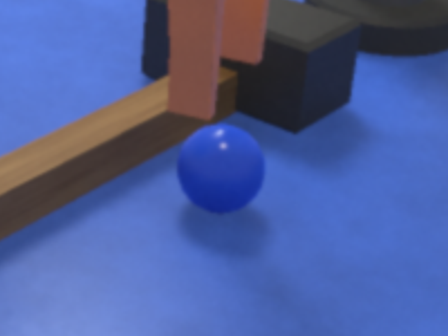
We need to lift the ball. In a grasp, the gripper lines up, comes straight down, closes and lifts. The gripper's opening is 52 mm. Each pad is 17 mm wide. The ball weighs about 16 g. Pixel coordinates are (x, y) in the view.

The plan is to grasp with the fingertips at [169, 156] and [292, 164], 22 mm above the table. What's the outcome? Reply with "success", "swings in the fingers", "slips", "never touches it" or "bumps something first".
success
